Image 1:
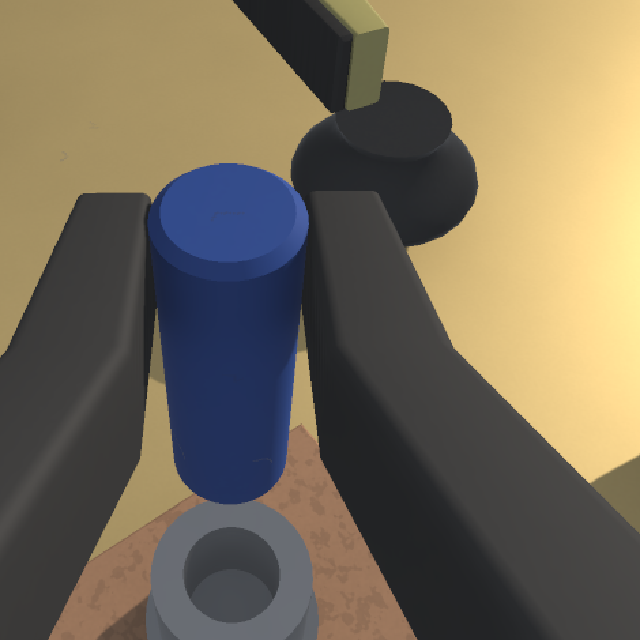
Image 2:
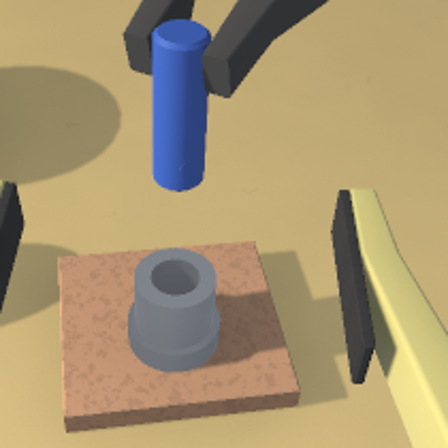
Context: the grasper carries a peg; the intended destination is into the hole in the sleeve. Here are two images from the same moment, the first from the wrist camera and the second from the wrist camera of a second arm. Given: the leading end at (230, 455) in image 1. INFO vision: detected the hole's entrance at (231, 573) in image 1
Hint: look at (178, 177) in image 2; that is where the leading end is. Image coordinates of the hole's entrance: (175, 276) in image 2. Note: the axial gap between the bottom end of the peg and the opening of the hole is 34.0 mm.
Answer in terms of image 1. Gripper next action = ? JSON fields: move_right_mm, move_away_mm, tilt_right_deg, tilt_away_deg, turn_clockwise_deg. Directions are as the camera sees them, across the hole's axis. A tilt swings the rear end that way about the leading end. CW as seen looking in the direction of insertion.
{"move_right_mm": 0.0, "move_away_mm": 0.0, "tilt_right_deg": 0, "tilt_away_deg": 0, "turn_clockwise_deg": 0}

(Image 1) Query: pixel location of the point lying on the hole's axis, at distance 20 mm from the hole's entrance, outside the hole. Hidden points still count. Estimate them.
(230, 511)

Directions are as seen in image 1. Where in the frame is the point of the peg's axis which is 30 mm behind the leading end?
(228, 278)

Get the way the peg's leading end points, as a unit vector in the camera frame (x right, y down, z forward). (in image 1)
[0.01, 0.64, 0.77]

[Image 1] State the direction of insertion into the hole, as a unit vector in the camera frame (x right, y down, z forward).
[0.02, 0.63, 0.77]

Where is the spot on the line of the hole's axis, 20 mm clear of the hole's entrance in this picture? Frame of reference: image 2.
(177, 221)

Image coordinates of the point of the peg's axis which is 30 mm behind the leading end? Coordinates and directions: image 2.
(181, 66)

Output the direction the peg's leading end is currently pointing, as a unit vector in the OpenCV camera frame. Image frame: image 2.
[-0.03, 0.73, 0.69]

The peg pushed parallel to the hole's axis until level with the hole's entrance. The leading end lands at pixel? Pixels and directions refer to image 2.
(175, 276)

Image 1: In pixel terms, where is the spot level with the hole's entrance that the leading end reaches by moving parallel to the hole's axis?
(231, 573)

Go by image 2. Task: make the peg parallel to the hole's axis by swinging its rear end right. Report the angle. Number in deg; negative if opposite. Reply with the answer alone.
0
